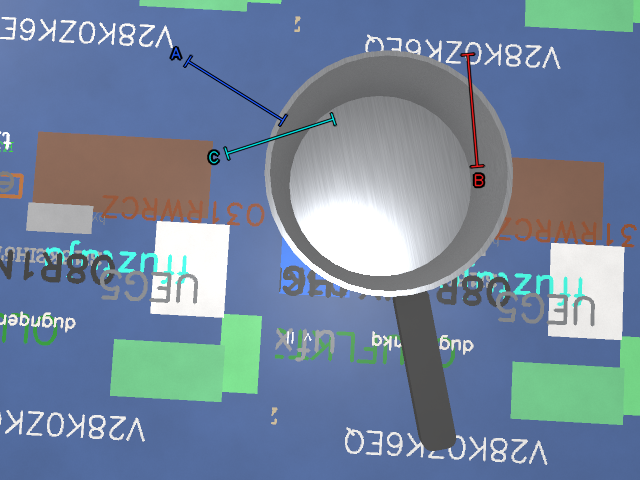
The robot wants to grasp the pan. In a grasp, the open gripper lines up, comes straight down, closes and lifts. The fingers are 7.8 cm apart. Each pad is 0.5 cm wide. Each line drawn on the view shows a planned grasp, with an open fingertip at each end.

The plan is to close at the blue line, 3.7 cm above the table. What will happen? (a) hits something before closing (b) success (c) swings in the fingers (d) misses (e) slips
a

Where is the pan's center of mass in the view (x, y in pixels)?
[384, 188]
